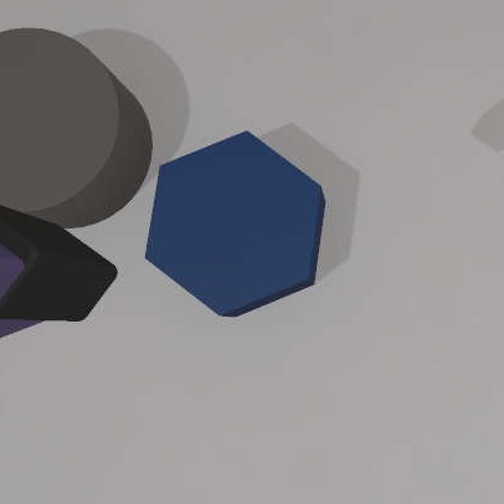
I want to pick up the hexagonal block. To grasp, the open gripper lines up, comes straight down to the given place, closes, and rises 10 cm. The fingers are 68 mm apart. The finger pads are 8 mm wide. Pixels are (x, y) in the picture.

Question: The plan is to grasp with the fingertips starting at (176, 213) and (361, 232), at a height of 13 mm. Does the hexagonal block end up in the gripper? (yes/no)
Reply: no
